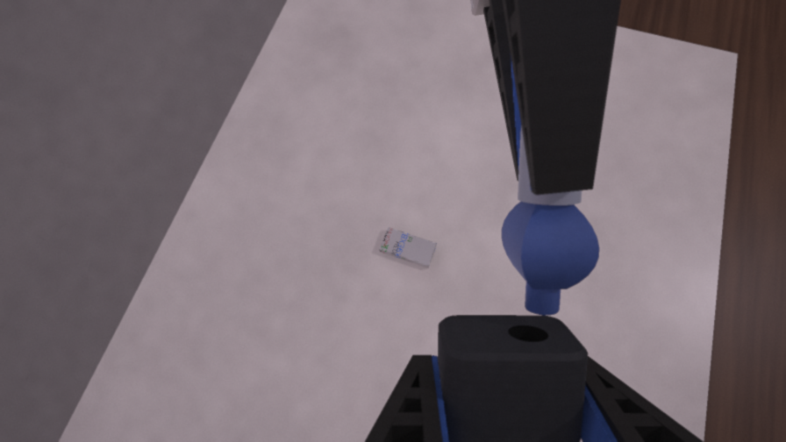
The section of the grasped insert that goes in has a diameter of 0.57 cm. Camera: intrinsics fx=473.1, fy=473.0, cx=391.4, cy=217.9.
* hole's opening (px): (528, 333)
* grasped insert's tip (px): (541, 309)
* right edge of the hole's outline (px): (548, 335)
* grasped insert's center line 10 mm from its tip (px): (545, 252)
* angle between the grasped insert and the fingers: 6.8°
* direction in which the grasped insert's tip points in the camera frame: [0.00, 0.98, 0.20]
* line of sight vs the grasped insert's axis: 68.9°
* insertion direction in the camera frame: [0.00, 0.98, 0.20]
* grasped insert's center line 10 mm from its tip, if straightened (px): (545, 252)
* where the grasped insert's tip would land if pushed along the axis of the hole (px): (540, 326)
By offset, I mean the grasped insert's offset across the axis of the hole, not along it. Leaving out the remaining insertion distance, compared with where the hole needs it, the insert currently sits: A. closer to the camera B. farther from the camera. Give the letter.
B
